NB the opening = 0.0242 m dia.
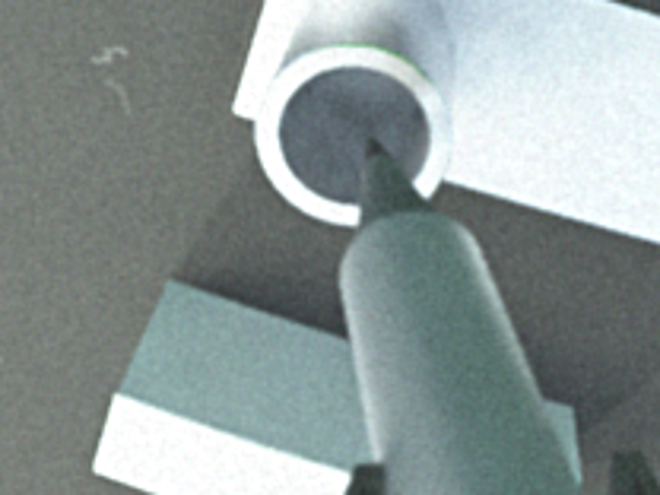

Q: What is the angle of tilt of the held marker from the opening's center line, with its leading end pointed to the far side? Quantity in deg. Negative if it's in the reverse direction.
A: 2

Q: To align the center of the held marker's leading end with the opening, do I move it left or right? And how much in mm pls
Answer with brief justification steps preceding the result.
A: Leading end at (372, 142), opening at (353, 138)
Gap along the axis ≈ 0.3 mm
Pushed straight in, it lands at (372, 142)
Its miss has a component of 19.2 px right
Scale that way ≈ 6.48 px/mm
Offset = 19.2 / 6.48 = 3.0 mm
Answer: 3.0 mm left

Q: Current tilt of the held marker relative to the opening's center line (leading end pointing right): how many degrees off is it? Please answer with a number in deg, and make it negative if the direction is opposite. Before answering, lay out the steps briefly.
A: Leading end at (372, 142)
50 mm back along its center line: (421, 307)
If it were straight, that would be at (341, 311)
The difference has a component of 78.0 px right
At about 8.61 px/mm, that's 78.0 / 8.61 = 9.1 mm
Its back end leans asin(9.1 / 50) = 10° that way, so its leading end points left
Answer: -10

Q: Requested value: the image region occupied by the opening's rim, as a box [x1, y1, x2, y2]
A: [277, 65, 431, 207]

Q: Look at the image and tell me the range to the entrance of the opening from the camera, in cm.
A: 18.8 cm
